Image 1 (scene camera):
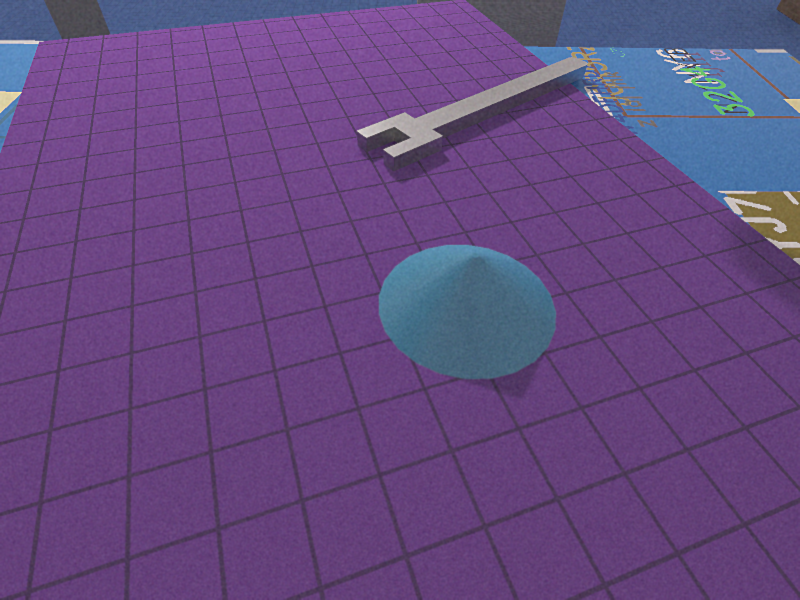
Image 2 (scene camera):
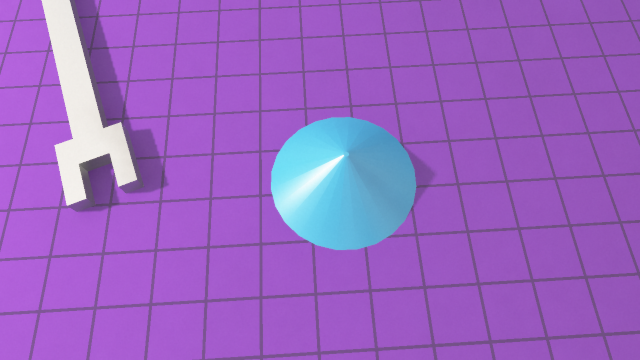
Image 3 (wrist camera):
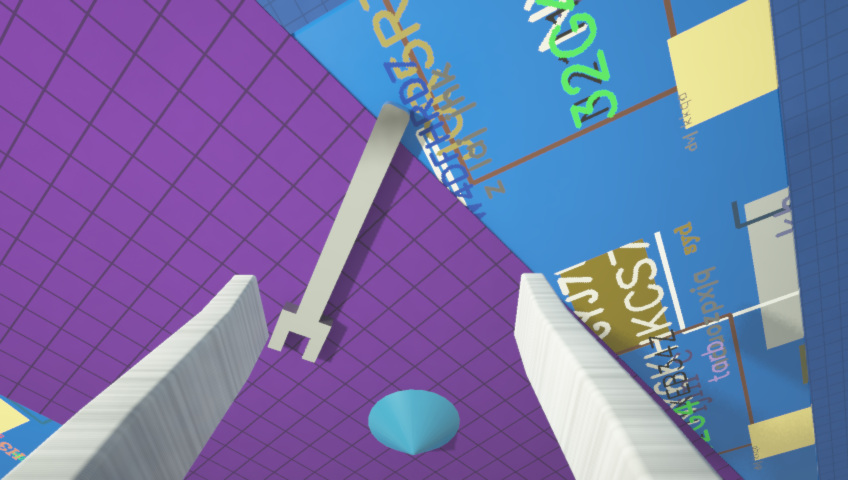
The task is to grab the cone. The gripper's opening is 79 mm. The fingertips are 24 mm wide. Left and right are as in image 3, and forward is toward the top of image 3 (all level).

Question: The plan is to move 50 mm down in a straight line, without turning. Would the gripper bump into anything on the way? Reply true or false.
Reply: false
